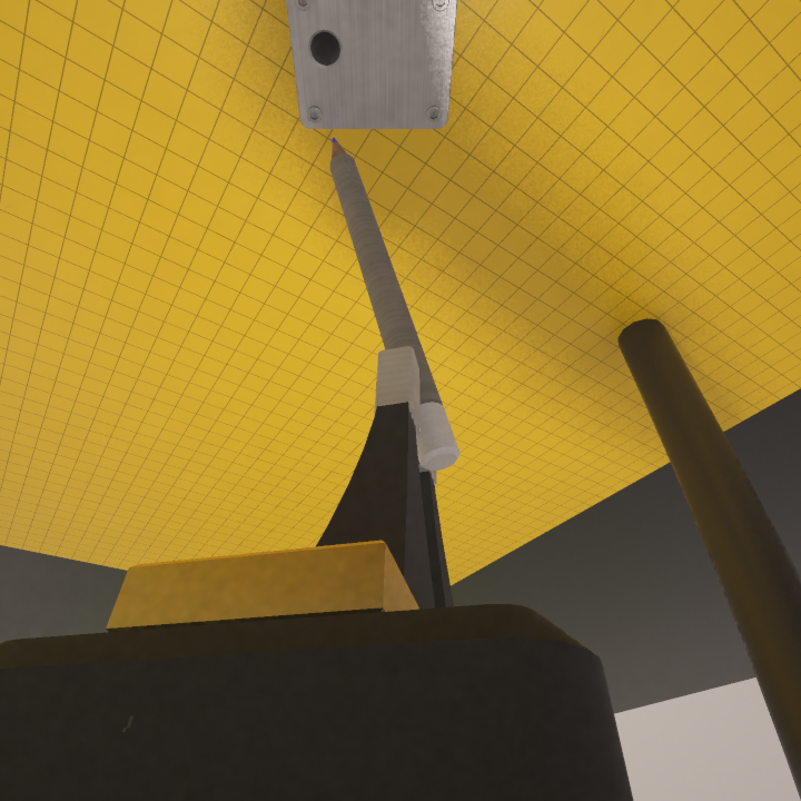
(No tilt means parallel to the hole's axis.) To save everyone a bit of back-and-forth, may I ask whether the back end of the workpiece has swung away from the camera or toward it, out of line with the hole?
Away

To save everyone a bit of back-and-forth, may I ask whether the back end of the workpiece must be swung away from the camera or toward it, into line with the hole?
Toward

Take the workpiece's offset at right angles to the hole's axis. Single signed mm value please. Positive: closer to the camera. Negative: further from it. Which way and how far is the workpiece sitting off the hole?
-27.4

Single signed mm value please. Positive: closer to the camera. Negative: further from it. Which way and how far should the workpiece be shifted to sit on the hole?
27.4

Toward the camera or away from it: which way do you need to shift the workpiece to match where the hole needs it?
Toward

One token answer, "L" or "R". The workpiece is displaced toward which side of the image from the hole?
R

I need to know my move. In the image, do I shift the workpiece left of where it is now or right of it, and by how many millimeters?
Left of it, 6.6 mm

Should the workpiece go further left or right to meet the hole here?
left

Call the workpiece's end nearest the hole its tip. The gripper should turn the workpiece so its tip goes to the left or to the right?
So the tip goes to the right.
